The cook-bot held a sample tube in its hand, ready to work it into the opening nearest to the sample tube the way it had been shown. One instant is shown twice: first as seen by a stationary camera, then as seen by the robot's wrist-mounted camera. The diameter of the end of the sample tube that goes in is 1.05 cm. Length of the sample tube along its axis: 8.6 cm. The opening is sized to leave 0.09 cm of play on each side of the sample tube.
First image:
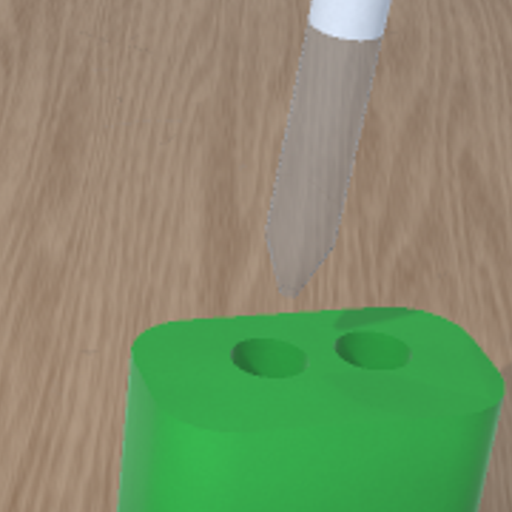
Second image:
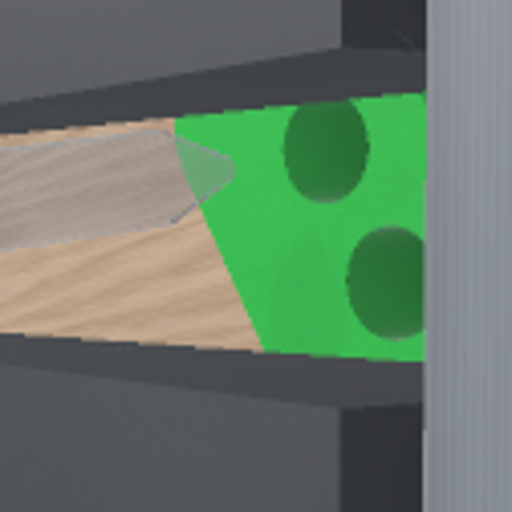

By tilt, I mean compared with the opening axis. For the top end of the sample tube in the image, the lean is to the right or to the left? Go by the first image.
right
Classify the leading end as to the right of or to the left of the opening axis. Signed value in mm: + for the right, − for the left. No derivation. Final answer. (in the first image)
+1.5
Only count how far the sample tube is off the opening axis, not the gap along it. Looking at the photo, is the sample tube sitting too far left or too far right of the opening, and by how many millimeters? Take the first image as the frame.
Too far right, 1.5 mm
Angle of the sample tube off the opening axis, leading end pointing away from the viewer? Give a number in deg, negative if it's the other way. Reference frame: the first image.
+1
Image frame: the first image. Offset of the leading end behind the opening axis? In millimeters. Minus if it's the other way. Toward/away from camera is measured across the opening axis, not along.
-1.8
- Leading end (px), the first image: [288, 293]
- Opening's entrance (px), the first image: [269, 357]
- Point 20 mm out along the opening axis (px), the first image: [285, 241]
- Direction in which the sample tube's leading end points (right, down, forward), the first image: [-0.13, 0.78, 0.62]
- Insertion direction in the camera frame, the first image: [-0.06, 0.80, 0.60]
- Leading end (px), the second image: [227, 168]
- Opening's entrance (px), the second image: [324, 148]
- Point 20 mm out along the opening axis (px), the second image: [182, 155]
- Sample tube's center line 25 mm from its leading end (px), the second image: [38, 194]
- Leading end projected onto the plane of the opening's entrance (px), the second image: [314, 164]
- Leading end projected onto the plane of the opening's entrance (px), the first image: [278, 364]
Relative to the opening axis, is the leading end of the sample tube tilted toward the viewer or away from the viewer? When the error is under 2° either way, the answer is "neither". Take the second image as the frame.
neither
